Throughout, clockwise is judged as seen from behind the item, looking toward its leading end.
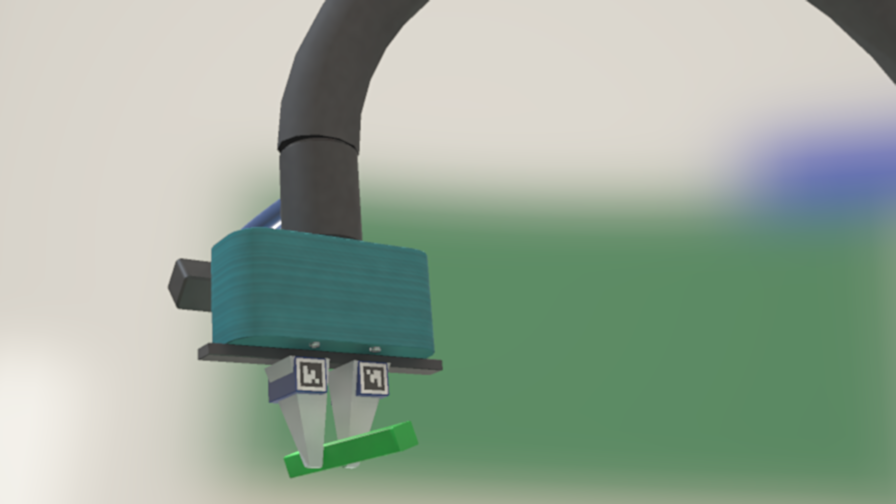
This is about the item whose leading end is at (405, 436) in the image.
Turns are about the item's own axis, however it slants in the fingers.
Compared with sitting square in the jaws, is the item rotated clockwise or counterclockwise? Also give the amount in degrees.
19° clockwise
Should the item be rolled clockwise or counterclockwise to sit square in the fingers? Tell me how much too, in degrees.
19° counterclockwise
